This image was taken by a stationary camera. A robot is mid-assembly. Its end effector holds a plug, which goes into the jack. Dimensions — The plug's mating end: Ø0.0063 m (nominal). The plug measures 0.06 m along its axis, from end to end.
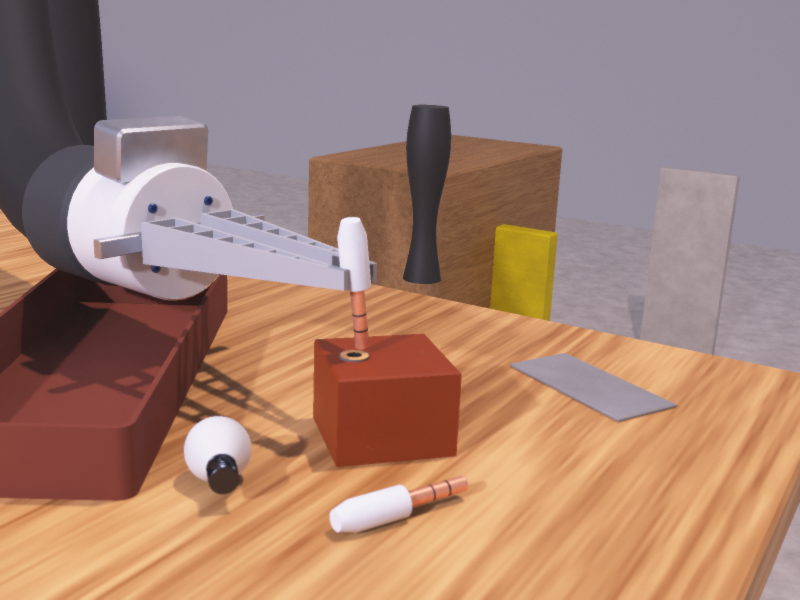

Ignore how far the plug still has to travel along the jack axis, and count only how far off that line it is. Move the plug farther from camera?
No

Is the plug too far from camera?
Yes

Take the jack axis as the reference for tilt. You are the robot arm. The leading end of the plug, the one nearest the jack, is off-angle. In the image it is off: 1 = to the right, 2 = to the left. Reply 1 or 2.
1

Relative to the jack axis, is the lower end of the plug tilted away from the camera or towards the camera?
away

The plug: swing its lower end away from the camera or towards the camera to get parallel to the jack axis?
towards

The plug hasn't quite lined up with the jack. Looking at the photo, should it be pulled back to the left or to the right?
It should be pulled back to the left.

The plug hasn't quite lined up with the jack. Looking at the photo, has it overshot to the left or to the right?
It has overshot to the right.

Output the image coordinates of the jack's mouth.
[354, 354]

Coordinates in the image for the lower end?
[362, 348]

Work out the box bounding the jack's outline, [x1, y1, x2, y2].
[346, 352, 362, 357]

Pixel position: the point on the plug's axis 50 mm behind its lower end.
[352, 242]

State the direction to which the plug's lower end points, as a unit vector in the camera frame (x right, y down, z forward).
[0.07, 0.92, 0.39]

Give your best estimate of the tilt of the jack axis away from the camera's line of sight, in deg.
70 degrees

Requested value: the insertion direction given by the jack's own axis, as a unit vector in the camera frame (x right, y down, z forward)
[-0.04, 0.96, 0.29]

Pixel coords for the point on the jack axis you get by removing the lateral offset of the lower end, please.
[354, 351]

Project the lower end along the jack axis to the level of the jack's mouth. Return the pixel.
[362, 351]
